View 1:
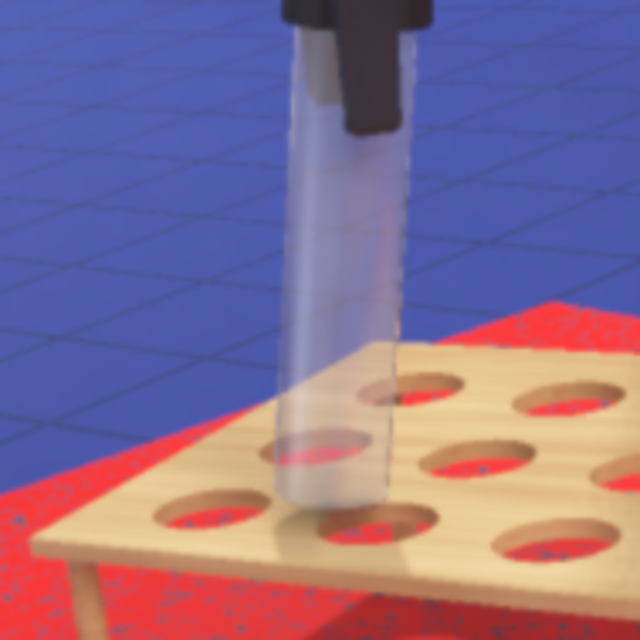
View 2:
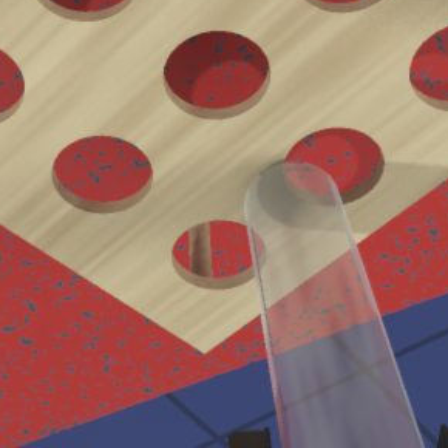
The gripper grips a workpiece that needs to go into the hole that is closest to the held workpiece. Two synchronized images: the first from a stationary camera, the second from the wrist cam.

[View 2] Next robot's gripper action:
Swing the workpiece's tail end 2° to the left and 10° further from the camera, pivoting on its tip. Move the workpiece 9 mm to the right and 4 mm nearer to the camera. Then guide it straight in.

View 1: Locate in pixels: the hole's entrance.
(377, 523)

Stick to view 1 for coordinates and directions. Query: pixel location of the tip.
(330, 497)

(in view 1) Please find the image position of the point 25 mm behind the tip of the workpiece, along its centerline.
(339, 342)

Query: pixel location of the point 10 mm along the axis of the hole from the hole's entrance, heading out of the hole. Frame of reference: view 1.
(369, 462)

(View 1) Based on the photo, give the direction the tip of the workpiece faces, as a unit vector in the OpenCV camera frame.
[-0.03, 0.95, 0.32]

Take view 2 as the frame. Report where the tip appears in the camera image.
(291, 200)

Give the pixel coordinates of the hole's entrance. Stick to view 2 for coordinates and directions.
(333, 167)

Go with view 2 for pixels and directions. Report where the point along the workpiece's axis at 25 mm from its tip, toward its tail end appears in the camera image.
(311, 281)

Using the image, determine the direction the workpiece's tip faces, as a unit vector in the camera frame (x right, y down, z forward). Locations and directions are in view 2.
[-0.02, -0.35, 0.94]

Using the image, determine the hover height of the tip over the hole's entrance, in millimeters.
3 mm

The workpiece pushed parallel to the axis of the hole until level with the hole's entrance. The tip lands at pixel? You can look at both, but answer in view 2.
(289, 190)

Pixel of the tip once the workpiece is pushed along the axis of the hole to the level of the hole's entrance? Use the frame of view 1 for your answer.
(332, 514)

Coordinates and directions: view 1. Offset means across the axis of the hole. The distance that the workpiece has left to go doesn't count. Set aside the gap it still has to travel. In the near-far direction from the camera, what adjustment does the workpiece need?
Move it nearer the camera.

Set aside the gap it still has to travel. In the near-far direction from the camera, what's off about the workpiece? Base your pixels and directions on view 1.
It's too far from the camera.
